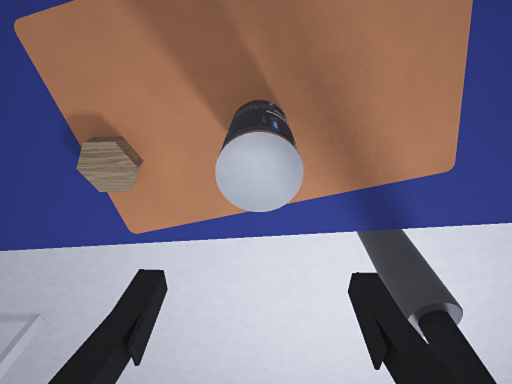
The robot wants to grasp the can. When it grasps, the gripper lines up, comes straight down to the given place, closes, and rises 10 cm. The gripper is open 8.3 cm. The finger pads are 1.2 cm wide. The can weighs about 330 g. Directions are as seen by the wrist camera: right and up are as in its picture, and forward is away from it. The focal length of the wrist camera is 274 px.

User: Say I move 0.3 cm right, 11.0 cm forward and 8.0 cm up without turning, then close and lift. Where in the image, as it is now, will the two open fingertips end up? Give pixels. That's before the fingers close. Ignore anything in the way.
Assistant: (211, 144) and (308, 145)

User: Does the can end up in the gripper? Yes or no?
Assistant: Yes
